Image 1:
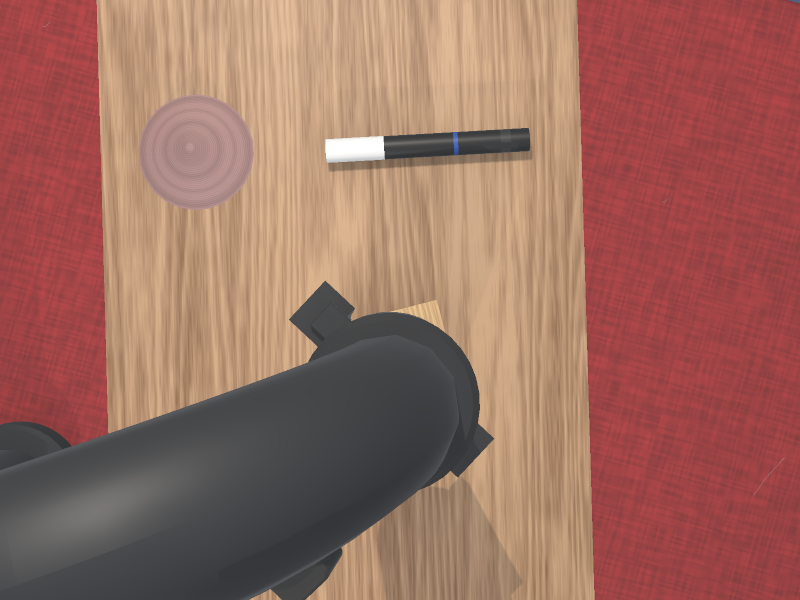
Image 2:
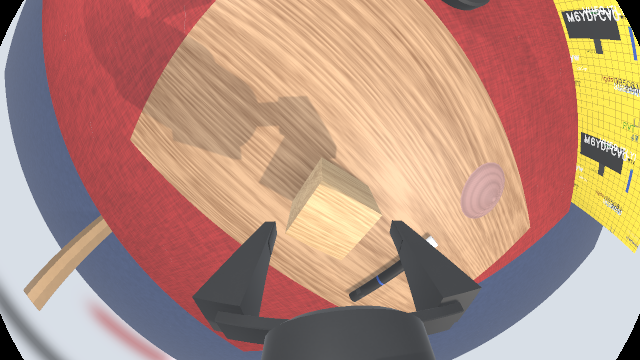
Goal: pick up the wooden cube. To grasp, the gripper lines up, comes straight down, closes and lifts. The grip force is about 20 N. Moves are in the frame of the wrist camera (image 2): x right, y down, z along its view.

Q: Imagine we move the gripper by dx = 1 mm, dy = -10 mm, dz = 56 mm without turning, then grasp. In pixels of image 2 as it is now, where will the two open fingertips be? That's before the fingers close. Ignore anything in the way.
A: (288, 203) and (373, 203)

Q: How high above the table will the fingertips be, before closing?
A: 22 mm

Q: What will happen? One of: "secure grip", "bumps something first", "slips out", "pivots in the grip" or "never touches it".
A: secure grip
